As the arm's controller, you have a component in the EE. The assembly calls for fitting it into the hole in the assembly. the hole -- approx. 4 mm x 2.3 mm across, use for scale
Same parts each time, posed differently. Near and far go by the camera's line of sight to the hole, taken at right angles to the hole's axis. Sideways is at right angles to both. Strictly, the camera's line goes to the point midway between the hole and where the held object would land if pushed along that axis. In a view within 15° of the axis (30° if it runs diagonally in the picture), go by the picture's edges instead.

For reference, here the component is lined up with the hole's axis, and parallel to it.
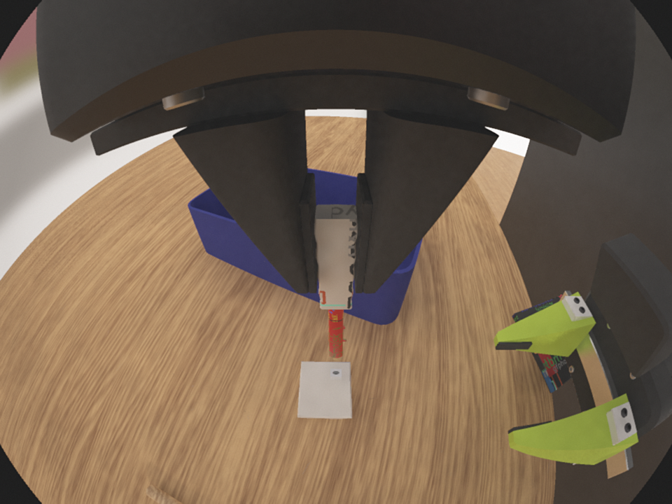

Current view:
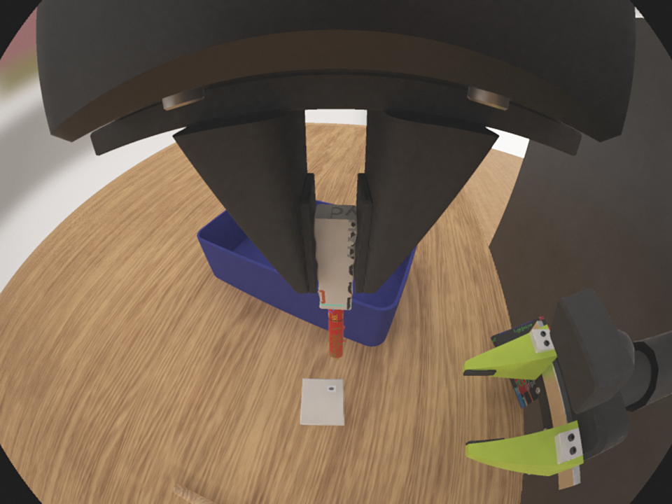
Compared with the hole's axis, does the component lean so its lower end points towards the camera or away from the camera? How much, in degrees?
0°
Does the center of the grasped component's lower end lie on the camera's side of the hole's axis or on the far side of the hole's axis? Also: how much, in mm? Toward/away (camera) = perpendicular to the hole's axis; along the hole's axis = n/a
0 mm
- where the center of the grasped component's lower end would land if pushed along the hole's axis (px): x=335, y=388
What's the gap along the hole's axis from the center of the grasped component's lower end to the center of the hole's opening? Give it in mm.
Can't tell exactly from this far: roughly 47 to 66 mm. A closer look would settle it.

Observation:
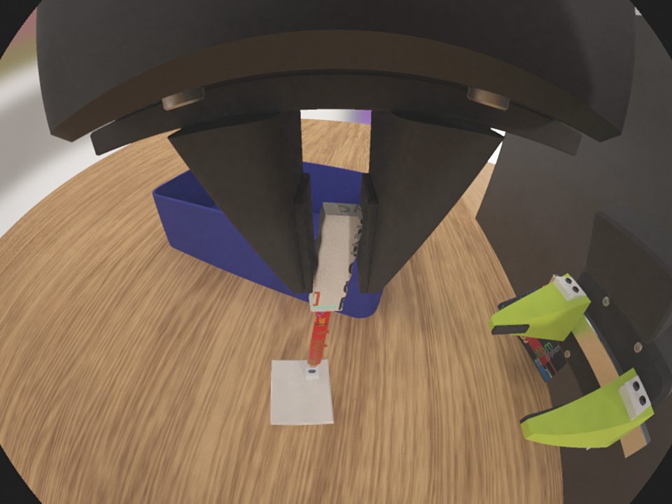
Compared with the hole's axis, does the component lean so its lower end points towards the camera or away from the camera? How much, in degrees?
towards, 2°
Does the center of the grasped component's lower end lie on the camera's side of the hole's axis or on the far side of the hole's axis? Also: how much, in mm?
far side, 1 mm
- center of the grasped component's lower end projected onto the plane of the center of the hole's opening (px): x=313, y=369
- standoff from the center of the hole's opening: 4 mm

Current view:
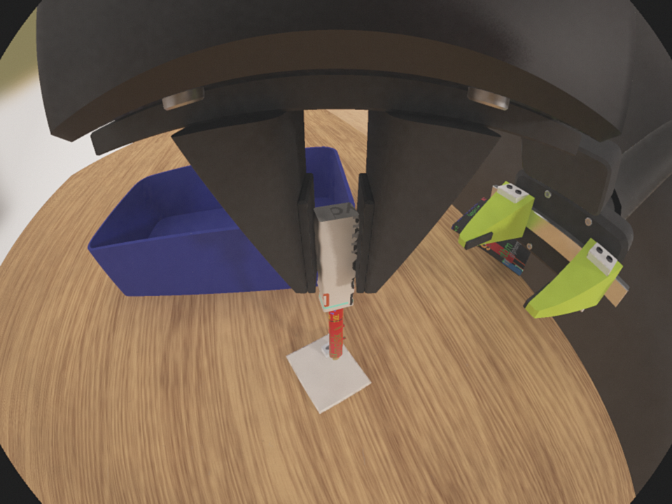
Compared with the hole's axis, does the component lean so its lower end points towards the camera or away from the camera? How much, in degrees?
towards, 3°
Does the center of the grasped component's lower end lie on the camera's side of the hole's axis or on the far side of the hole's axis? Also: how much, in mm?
camera's side, 6 mm
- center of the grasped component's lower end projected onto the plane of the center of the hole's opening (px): x=335, y=358
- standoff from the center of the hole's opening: 0 mm

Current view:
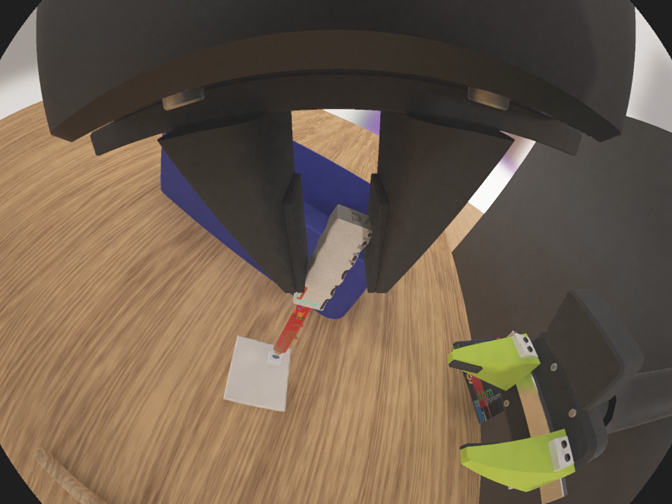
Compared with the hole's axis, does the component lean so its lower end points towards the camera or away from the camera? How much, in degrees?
0°
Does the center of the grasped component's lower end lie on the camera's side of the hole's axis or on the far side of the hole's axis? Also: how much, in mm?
0 mm
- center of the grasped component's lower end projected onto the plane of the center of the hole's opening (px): x=275, y=356
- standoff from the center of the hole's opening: 5 mm

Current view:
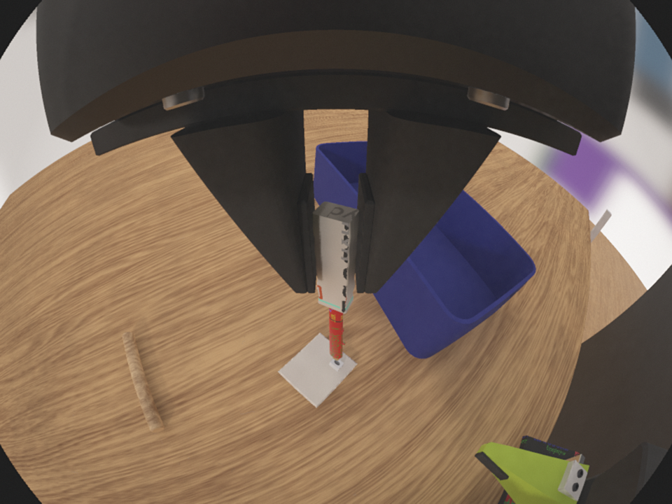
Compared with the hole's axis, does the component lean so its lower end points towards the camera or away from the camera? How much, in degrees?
towards, 3°
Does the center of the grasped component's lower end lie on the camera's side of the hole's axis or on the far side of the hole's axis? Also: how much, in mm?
camera's side, 3 mm
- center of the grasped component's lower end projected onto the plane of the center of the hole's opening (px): x=332, y=366
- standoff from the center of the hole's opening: 17 mm

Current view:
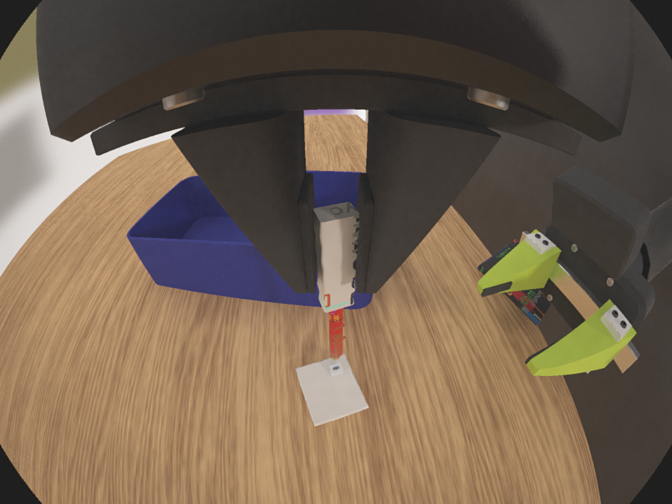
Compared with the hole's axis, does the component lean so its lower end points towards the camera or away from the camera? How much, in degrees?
0°
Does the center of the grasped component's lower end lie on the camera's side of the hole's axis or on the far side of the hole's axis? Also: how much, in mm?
0 mm
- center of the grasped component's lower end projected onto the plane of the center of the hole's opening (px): x=336, y=367
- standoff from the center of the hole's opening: 14 mm

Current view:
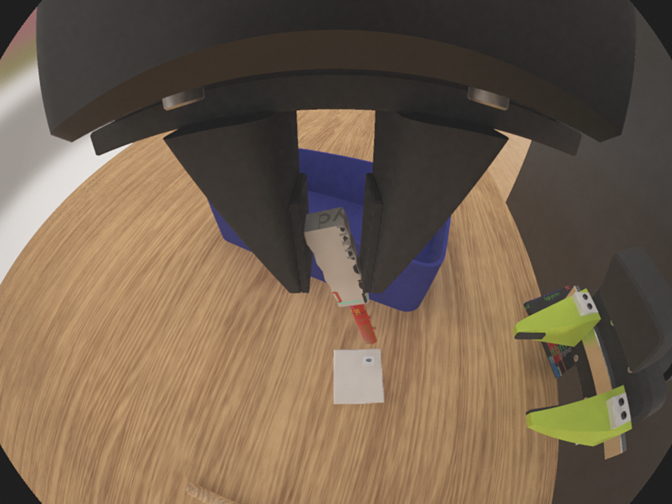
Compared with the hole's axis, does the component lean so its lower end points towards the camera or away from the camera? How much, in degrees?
away, 6°
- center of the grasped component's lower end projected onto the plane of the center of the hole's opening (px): x=365, y=359
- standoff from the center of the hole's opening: 28 mm
